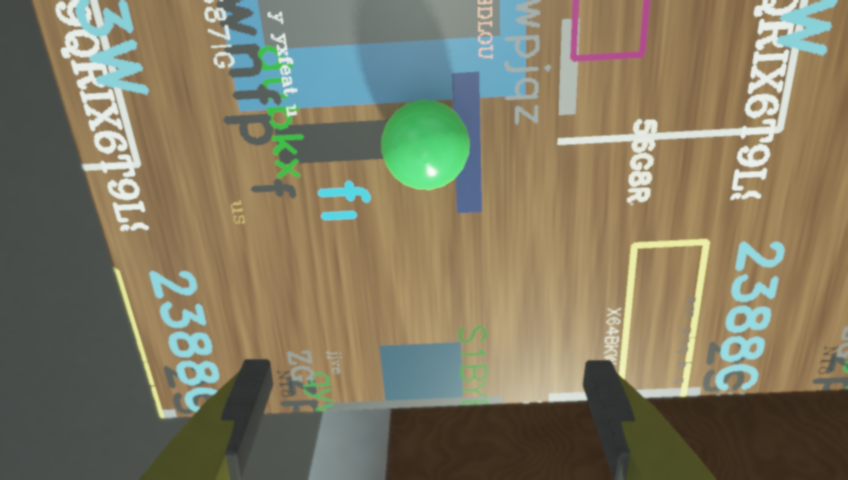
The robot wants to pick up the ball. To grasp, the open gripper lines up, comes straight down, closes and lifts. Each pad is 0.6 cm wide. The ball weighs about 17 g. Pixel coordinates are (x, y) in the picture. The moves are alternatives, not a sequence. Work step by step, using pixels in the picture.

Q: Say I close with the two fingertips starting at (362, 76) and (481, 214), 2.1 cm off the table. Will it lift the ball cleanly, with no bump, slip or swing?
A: Way in: clear.
The fingers overlap it by 1.6 cm from their tips.
Width at the pads: 3.6 cm
Once gripped, the pads press on it about 10° from head-on.
Weight: about 17 g
Center of mass: (425, 145), 0.1 cm horizontally from the middle of where it's gripped
The pads can hold that.
Answer: Yes

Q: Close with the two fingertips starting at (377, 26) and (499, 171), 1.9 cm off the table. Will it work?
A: Way in: clear.
The fingers overlap it by 1.2 cm from their tips.
They only catch its edge, so the first finger pushes it aside.
Answer: No.
